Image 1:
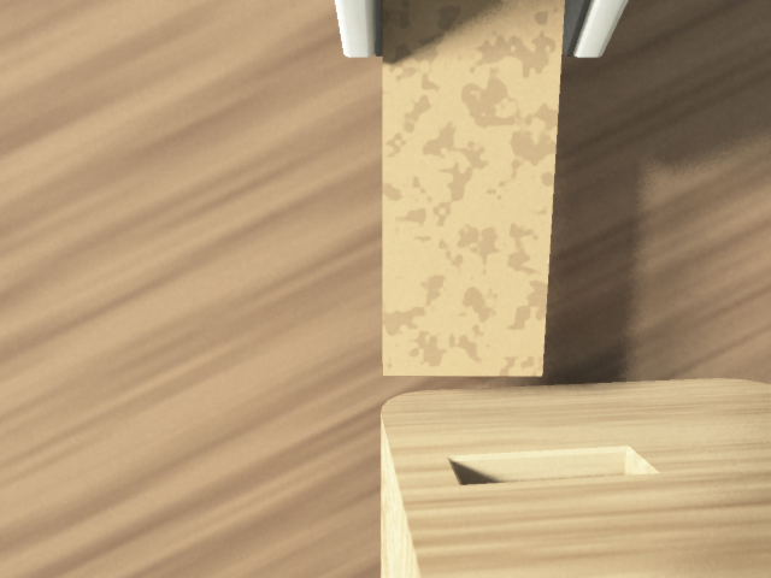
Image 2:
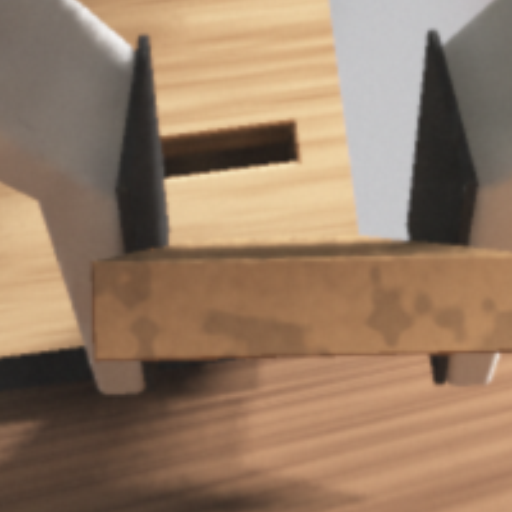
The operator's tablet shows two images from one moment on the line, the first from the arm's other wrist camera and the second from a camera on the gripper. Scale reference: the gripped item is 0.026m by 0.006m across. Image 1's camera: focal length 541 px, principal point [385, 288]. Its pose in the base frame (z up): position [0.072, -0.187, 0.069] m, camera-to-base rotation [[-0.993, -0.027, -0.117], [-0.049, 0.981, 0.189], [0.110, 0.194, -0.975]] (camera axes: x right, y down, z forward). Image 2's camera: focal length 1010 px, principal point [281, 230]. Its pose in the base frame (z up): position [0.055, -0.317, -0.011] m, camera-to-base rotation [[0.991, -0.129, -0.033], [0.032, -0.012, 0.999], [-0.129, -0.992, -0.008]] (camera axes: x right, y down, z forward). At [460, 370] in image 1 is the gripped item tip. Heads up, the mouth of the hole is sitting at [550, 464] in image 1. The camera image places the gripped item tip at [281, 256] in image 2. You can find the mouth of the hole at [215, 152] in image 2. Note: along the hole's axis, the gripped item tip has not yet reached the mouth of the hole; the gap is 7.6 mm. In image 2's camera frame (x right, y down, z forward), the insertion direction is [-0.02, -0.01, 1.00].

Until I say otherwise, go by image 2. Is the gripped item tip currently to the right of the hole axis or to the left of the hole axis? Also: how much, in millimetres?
10.8 mm right
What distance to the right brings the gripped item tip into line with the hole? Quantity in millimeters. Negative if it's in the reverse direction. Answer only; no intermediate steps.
-10.8
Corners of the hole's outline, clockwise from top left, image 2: [133, 143], [292, 122], [297, 161], [138, 182]
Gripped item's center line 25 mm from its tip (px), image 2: [284, 261]
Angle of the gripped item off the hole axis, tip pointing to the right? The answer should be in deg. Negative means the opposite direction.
0
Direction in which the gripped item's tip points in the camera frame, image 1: [0.00, 0.98, 0.20]
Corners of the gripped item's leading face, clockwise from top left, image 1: [382, 364], [532, 364], [542, 377], [382, 377]
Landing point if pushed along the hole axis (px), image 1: [458, 413]
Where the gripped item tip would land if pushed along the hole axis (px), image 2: [281, 254]
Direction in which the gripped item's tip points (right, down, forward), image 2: [-0.02, -0.01, 1.00]
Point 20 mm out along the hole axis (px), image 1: [558, 326]
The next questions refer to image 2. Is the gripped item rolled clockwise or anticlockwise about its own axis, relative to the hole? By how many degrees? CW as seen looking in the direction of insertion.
6 deg clockwise
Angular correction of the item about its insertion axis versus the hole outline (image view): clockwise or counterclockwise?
counterclockwise
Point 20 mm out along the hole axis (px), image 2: [209, 142]
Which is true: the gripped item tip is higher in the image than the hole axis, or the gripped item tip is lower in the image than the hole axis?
Lower
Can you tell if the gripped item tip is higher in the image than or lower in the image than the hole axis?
Lower
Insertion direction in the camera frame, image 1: [0.00, 0.98, 0.19]
